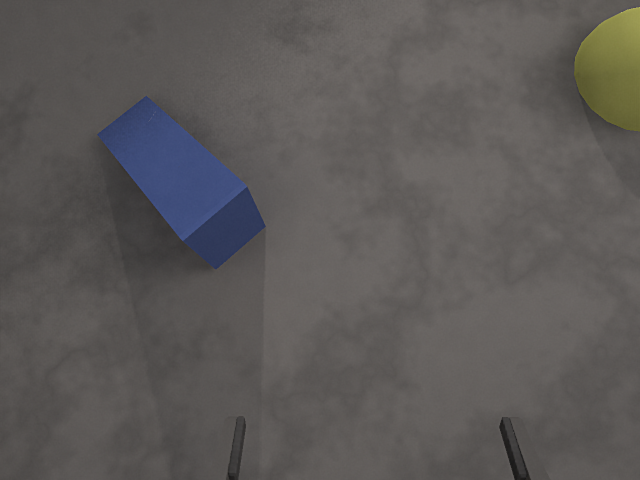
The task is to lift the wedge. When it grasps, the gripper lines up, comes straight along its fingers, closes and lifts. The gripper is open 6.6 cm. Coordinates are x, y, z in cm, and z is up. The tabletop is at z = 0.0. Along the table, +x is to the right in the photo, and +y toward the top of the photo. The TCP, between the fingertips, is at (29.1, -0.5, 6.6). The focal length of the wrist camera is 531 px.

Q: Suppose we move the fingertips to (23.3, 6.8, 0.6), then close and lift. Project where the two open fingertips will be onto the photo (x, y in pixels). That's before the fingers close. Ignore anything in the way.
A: (132, 217) and (294, 216)

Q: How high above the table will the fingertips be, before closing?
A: 0.6 cm

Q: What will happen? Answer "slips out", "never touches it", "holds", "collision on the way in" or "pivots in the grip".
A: holds

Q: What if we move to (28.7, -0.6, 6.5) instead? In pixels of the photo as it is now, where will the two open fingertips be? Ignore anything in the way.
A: (228, 424) and (481, 424)

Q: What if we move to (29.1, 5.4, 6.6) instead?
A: (252, 205) and (483, 204)

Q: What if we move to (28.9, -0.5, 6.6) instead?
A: (238, 420) and (492, 421)

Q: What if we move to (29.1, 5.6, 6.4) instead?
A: (253, 198) and (480, 196)

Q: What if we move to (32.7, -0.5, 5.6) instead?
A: (380, 417) and (619, 417)

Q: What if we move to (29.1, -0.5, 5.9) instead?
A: (249, 418) and (492, 418)

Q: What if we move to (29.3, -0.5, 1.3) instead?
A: (275, 407) and (460, 407)

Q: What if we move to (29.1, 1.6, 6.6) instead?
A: (248, 337) and (493, 337)
